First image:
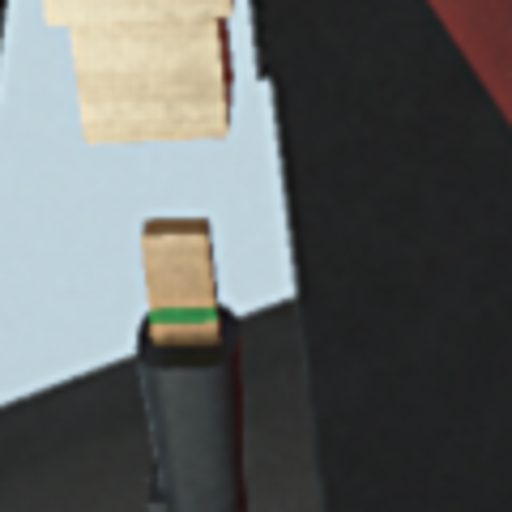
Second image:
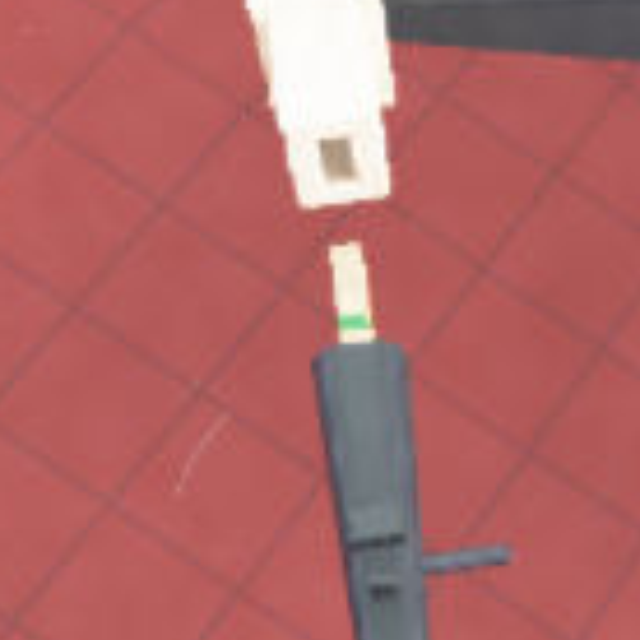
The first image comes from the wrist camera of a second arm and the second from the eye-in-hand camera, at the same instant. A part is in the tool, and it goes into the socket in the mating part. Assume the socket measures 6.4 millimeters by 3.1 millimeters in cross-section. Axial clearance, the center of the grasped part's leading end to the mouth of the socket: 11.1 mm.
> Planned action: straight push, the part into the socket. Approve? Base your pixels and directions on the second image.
Yes. It's lined up and straight, so push it straight in.
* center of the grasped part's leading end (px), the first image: (174, 226)
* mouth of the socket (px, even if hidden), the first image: (161, 113)
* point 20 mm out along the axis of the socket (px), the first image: (185, 314)
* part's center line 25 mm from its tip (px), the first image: (202, 465)
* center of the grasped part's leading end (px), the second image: (348, 264)
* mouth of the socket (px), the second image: (337, 163)
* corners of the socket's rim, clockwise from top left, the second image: (314, 141), (349, 136), (358, 183), (324, 188)
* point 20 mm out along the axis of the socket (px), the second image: (358, 350)
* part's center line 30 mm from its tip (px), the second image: (384, 569)
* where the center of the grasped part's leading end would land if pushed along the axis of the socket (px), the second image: (337, 163)
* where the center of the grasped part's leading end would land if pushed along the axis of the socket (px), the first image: (161, 113)
